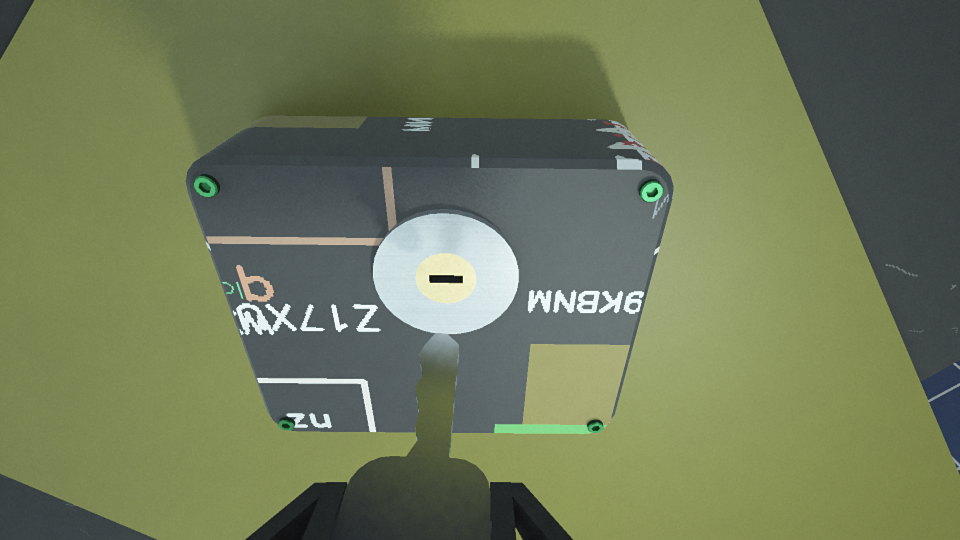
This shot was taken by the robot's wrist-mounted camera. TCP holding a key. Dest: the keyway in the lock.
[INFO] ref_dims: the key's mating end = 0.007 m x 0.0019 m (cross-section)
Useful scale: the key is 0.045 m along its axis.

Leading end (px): (441, 336)
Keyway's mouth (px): (446, 279)
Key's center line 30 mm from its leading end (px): (420, 488)
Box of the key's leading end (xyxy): [435, 333, 447, 340]
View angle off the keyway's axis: 35°
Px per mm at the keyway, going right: 4.7
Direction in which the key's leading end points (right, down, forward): [0.03, -0.54, 0.84]
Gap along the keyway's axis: 16.1 mm
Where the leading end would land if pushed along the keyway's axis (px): (446, 287)
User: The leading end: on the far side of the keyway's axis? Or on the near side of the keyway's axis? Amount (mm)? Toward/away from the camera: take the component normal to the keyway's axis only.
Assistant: Far side, 2.1 mm
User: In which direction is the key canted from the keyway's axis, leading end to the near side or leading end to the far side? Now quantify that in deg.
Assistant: 0°
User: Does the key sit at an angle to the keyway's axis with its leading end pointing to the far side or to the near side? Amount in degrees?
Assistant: 0°
